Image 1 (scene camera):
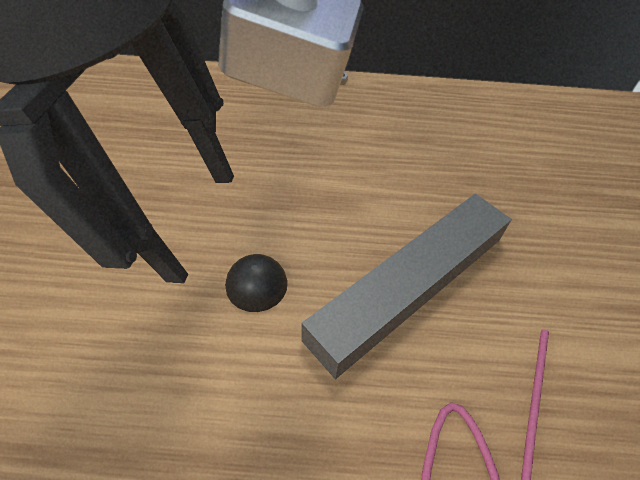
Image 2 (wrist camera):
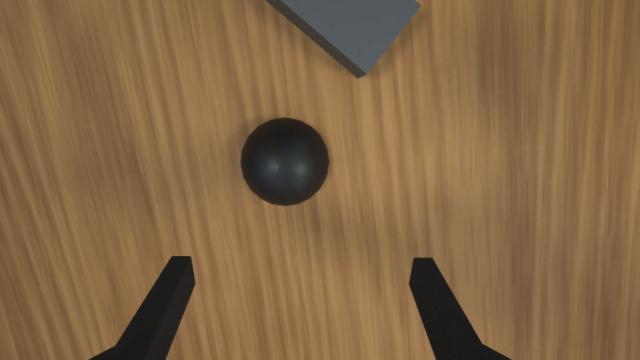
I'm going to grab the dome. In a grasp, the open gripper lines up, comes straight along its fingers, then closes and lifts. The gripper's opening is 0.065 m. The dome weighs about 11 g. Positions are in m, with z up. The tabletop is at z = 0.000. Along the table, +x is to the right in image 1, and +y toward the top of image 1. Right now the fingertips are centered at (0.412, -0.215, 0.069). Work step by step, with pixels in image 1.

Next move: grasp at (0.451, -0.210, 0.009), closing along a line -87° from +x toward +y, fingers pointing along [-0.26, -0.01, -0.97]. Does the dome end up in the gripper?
Open fingertips: (279, 238) and (278, 321)
Their height above the table: 0.009 m
Way in: clear.
The fingers overlap it by 0.007 m from their tips.
They meet a corner or a slope.
That's too steep for friction to hold.
Answer: No
